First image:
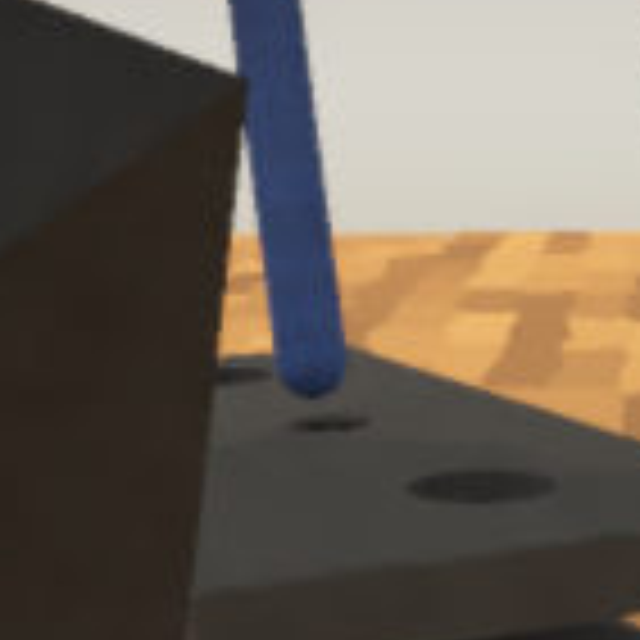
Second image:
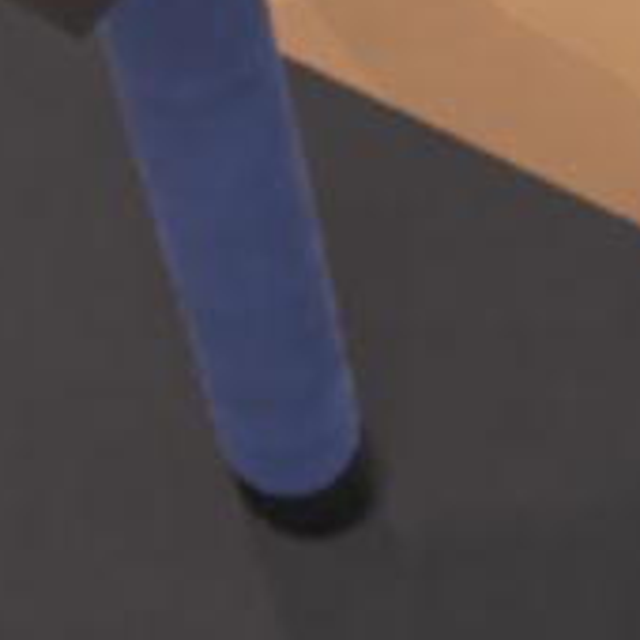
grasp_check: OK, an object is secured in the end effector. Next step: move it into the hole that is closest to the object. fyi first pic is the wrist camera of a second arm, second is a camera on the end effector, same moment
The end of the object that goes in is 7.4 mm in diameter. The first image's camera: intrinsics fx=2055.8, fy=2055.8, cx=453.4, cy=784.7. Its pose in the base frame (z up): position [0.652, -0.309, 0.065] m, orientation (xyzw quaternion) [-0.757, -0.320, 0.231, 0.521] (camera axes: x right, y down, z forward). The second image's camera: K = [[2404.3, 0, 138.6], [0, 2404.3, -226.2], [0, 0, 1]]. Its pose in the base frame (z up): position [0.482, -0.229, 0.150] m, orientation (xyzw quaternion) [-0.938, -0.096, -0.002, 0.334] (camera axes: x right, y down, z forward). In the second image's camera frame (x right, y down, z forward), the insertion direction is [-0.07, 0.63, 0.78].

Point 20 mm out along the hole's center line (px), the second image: [360, 293]
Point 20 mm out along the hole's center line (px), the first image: [323, 222]
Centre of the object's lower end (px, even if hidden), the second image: [297, 459]
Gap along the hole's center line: 3 mm
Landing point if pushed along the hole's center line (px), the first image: [317, 424]
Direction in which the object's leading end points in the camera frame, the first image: [0.13, 0.99, 0.08]

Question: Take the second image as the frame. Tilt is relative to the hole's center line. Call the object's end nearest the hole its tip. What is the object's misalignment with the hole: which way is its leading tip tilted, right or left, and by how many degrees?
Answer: Right, 16 degrees

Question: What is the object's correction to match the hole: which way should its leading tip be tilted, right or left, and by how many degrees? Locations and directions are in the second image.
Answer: Left, 16 degrees
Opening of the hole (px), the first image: [331, 423]
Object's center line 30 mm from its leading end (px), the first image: [277, 98]
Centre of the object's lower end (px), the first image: [316, 397]
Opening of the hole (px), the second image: [309, 462]

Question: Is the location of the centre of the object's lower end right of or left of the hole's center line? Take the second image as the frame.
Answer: Left
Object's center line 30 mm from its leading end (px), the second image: [205, 98]

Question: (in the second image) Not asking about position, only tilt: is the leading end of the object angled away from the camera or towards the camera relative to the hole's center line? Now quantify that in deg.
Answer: Towards, 4 degrees
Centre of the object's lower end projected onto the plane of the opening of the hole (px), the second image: [291, 479]

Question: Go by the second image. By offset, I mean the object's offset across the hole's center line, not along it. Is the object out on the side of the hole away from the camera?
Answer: No

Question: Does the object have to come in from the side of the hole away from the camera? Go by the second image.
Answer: No

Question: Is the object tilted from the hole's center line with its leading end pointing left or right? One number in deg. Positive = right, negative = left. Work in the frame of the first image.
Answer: 5

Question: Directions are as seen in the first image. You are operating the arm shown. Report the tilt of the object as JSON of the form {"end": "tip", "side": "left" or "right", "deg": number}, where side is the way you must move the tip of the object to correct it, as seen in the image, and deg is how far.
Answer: {"end": "tip", "side": "left", "deg": 5}

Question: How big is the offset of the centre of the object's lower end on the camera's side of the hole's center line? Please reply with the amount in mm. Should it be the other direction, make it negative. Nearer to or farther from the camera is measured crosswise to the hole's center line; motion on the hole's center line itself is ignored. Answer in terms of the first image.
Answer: 0

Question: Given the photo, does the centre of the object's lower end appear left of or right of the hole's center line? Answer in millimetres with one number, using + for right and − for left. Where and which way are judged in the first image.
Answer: -1

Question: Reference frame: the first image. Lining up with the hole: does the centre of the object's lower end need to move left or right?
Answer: Right
